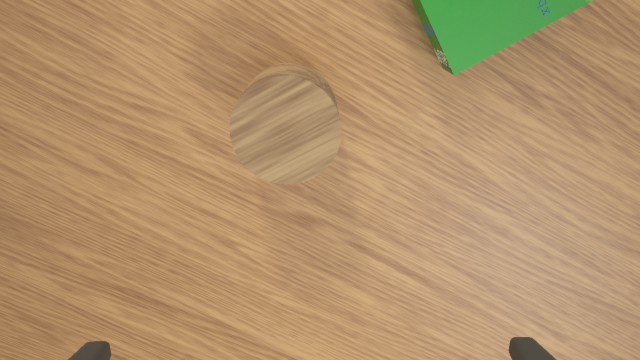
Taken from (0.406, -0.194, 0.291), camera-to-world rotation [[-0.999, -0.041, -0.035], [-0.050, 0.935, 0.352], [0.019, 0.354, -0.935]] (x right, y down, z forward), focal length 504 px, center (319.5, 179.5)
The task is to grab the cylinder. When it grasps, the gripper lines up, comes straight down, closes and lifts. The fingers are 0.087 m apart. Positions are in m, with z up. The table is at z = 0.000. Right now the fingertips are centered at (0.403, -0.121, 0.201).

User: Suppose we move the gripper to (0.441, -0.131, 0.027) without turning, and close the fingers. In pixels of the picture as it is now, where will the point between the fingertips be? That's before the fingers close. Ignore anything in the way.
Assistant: (239, 111)

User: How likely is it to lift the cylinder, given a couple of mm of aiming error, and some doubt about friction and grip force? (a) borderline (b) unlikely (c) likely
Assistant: b
